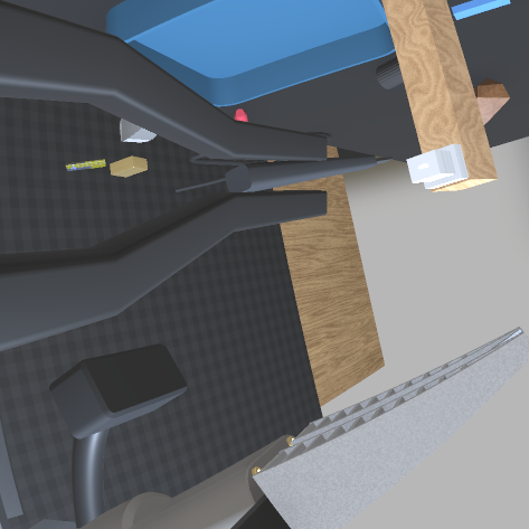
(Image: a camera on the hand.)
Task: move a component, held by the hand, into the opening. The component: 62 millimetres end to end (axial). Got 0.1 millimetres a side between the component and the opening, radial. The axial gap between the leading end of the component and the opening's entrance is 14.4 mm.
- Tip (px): (388, 159)
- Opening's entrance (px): (422, 166)
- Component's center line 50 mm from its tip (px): (274, 175)
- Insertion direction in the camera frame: [0.61, 0.00, 0.79]
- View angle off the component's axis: 33°
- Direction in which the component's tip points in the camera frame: [0.59, -0.10, 0.80]
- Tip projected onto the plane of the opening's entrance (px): (412, 160)
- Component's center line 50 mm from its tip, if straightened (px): (270, 154)
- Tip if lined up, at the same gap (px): (399, 165)

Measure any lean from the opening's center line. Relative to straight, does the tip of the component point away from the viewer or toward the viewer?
away

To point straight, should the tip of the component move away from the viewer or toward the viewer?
toward

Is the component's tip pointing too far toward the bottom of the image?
No

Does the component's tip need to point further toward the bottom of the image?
Yes

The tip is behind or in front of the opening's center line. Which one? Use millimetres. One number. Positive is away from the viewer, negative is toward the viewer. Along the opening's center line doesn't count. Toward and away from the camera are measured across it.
4.3

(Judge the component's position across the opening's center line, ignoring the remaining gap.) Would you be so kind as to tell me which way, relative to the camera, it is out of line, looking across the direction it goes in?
Away from the camera

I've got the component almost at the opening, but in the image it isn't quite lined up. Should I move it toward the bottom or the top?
bottom

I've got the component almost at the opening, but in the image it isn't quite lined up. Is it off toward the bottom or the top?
top
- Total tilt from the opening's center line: 6°
